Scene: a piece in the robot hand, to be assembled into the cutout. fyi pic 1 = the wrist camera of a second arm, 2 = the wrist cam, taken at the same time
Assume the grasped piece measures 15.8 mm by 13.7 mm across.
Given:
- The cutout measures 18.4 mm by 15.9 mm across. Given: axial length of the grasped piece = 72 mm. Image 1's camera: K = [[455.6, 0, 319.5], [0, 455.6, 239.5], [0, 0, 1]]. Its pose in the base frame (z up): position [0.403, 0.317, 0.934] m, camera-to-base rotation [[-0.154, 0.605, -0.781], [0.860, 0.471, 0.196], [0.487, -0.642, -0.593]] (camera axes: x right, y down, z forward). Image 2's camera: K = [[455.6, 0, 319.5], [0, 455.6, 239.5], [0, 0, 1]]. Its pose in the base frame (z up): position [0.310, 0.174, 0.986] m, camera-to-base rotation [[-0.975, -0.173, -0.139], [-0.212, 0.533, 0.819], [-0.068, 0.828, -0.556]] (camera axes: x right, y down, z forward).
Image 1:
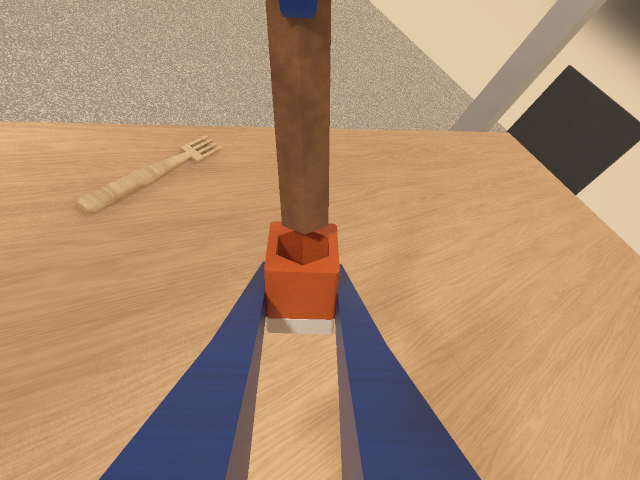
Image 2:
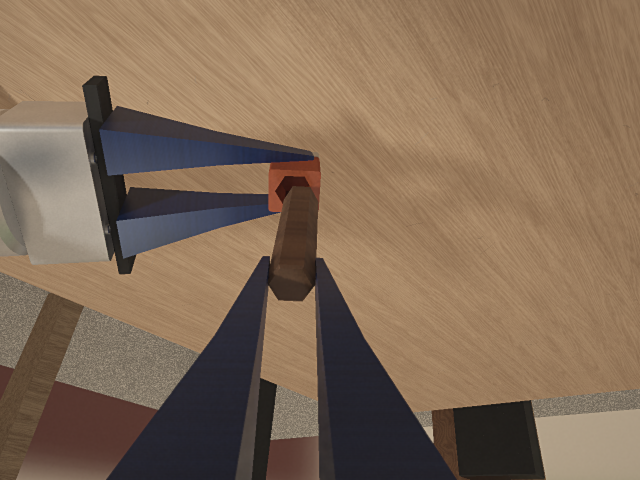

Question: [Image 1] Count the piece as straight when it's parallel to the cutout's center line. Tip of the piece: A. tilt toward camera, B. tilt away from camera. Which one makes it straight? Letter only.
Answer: A

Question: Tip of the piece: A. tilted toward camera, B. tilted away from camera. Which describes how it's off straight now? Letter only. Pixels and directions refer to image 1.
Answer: B
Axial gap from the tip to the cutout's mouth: 7.5 mm
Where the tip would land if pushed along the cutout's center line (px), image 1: (304, 239)
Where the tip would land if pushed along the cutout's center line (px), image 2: (301, 193)
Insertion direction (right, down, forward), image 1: [-0.05, 0.79, 0.62]
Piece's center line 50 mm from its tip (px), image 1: (300, 49)
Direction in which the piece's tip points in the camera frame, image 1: [0.00, 0.76, 0.65]
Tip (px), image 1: (305, 219)

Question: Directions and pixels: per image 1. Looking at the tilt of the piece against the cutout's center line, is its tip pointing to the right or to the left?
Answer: Right

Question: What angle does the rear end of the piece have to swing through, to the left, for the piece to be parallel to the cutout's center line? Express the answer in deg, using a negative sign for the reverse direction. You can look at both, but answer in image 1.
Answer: -3.0
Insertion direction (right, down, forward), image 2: [-0.03, -0.50, 0.86]
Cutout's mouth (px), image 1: (302, 245)
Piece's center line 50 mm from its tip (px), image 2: (294, 251)
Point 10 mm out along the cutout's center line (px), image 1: (303, 219)

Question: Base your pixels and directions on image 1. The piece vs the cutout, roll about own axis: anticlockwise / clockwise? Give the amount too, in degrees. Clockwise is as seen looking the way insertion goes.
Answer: Anticlockwise, 0.1°

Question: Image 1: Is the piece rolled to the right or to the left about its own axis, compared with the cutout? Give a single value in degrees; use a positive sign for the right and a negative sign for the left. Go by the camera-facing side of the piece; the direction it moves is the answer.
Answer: 0.1
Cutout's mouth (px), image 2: (294, 192)

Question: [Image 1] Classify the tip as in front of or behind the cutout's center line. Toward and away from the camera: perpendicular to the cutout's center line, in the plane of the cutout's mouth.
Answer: Behind
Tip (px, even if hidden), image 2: (301, 199)

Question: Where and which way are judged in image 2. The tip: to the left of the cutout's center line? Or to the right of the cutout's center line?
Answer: Right

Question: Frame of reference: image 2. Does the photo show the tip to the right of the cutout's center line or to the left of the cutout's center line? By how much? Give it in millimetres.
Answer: Right, 3.3 mm
